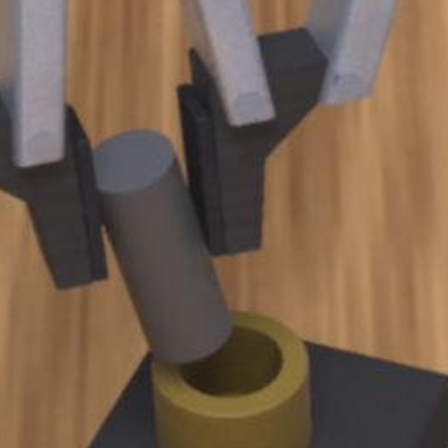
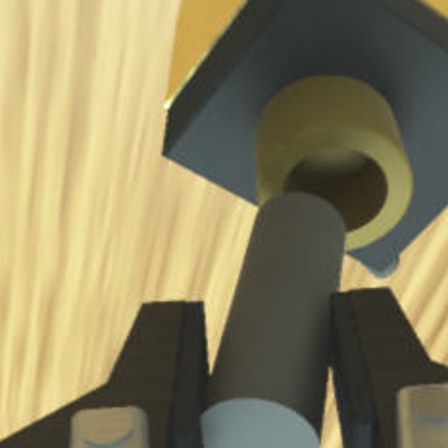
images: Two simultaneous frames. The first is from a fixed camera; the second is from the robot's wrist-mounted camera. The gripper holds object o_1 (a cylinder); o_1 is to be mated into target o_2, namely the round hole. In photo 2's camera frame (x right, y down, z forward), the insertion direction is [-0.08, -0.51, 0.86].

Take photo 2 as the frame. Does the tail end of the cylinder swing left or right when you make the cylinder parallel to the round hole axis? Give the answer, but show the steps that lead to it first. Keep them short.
Leading end at (299, 230)
30 mm back along its center line: (266, 398)
If it were straight, that would be at (318, 400)
The difference has a component of 51.2 px left
At about 8.86 px/mm, that's 51.2 / 8.86 = 5.8 mm
Its tail end leans asin(5.8 / 30) = 11° that way, so its leading end points right
Answer: Right
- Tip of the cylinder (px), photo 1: (189, 330)
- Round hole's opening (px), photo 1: (230, 361)
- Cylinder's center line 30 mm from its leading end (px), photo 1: (139, 189)
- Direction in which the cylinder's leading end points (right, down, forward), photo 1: [0.13, 0.70, 0.70]
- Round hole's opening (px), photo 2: (335, 193)
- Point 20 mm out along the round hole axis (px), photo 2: (351, 283)
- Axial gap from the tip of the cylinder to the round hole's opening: 8.3 mm
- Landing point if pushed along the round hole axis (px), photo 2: (296, 195)
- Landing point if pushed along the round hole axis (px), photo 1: (192, 370)

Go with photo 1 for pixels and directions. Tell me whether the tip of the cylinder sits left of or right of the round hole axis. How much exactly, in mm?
Left, 5.9 mm

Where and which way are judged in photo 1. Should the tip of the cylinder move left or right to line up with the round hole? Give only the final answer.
Right
